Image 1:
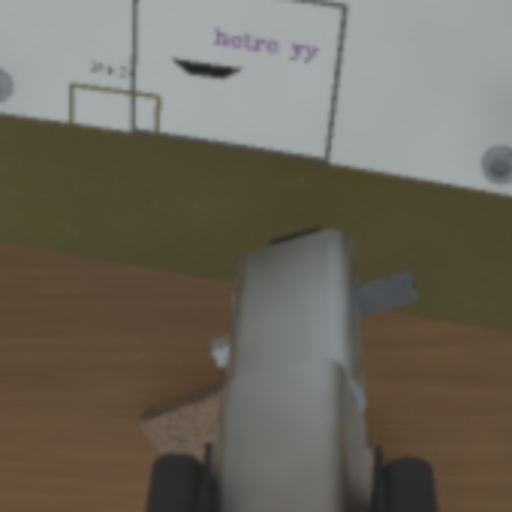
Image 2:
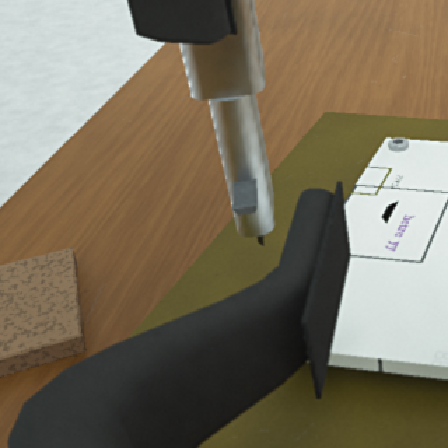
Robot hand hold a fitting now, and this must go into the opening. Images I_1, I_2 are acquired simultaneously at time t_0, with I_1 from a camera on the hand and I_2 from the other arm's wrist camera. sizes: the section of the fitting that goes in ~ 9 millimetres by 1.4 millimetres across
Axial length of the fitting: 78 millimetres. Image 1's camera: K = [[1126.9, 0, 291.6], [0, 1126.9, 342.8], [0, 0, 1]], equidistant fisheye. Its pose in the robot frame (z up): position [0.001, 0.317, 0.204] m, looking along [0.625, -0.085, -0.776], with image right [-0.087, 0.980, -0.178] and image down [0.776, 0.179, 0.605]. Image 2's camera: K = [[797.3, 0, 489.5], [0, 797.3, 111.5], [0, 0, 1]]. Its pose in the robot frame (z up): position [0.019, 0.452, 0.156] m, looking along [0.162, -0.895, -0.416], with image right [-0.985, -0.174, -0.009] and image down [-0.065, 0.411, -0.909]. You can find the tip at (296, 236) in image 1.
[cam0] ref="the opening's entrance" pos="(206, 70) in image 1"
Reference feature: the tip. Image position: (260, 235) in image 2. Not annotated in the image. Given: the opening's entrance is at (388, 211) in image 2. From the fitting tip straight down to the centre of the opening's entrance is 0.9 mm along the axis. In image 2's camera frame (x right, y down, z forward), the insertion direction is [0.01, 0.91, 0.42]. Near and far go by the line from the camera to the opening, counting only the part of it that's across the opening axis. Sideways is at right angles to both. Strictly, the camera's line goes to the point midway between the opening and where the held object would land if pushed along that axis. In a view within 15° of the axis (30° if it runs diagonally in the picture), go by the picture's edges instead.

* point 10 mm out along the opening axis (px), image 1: (190, 96)
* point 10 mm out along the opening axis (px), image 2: (386, 178)
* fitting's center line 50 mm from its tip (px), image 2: (225, 61)
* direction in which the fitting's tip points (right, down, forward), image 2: [-0.01, 0.83, 0.56]
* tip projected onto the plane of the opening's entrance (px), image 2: (261, 238)
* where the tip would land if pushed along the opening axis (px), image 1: (297, 233)
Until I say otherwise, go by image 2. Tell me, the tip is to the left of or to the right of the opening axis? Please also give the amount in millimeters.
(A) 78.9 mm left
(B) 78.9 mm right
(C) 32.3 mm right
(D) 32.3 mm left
D
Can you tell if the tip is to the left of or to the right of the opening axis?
left
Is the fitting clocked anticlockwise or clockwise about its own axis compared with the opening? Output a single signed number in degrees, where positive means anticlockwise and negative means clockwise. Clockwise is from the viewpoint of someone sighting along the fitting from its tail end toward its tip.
24
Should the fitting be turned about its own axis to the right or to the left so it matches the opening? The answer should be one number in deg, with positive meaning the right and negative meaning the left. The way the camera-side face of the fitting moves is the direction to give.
-24
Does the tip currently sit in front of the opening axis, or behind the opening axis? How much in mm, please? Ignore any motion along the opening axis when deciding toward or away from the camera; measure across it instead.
in front, 4.5 mm
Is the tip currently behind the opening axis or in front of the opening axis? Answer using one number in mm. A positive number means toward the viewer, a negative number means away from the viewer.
4.5
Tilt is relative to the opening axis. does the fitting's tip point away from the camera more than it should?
yes
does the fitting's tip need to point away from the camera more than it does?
no
